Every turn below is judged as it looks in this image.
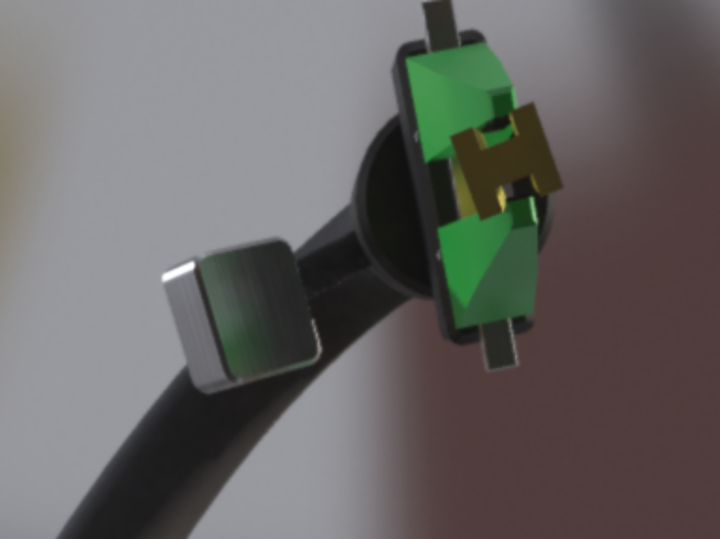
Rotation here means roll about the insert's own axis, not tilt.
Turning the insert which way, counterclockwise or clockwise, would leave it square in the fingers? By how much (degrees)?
Clockwise, 10°
